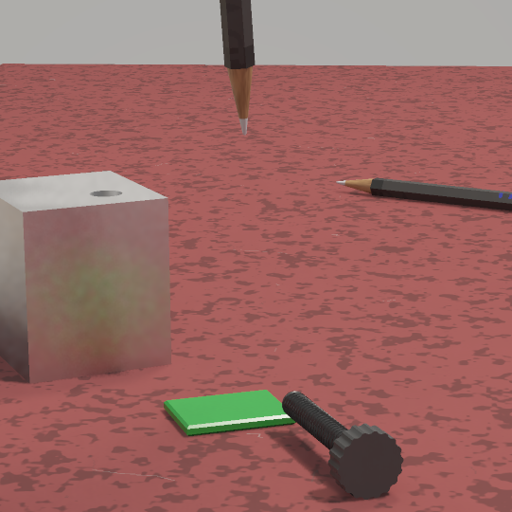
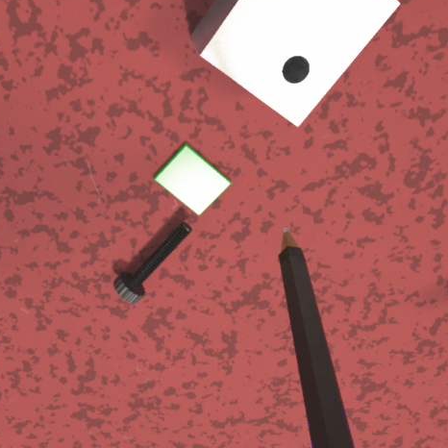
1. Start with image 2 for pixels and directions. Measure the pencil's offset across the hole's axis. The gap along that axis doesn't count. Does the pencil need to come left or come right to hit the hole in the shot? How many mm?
Right, 2.6 mm
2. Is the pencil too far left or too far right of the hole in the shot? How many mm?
Left, 2.6 mm
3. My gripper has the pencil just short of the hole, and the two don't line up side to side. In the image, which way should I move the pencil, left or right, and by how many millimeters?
Right, 2.6 mm
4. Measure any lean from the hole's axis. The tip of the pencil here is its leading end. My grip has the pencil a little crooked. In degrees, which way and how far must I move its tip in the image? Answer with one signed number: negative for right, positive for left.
8°
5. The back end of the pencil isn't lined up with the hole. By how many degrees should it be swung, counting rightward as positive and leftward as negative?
+8°
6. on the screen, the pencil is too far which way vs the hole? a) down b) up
a
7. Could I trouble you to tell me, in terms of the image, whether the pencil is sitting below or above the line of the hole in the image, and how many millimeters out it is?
Below, 43.3 mm
